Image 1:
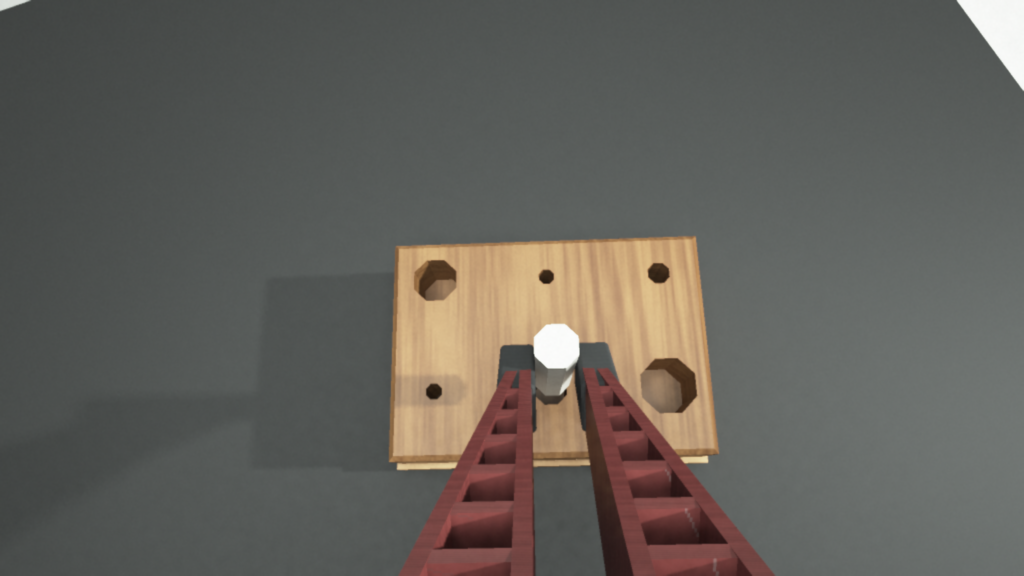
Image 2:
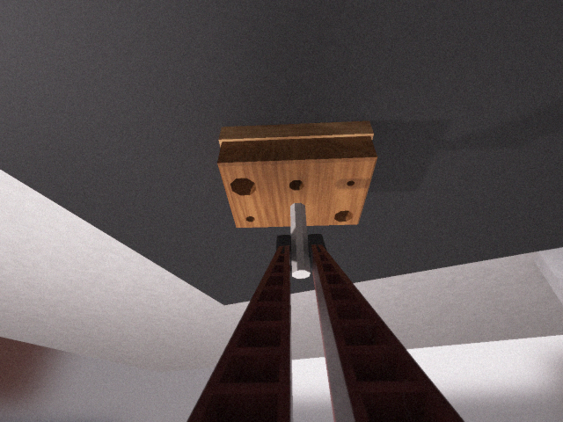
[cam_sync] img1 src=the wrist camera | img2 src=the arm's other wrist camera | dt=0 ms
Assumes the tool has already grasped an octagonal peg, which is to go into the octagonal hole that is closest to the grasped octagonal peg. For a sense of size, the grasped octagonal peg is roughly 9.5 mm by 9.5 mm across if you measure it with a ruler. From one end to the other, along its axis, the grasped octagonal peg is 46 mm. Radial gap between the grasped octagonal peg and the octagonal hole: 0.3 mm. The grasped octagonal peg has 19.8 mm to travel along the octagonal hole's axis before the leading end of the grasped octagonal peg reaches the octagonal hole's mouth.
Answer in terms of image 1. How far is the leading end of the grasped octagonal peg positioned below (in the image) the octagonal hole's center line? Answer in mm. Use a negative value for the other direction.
-0.1

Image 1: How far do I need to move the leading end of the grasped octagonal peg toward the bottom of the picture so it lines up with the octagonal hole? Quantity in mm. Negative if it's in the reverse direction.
0.1
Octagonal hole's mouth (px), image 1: (550, 388)
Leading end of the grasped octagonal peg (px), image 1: (551, 378)
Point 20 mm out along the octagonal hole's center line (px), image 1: (551, 378)
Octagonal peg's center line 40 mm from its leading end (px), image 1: (555, 351)
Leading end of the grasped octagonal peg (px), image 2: (297, 207)
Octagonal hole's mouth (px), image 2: (296, 185)
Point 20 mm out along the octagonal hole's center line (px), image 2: (297, 207)
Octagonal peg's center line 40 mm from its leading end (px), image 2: (300, 264)
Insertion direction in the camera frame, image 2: [0.00, -0.78, 0.63]
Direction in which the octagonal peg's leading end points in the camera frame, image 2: [0.00, -0.78, 0.63]
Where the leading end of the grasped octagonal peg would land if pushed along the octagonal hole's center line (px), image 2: (296, 185)
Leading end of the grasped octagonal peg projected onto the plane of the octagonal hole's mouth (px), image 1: (550, 388)
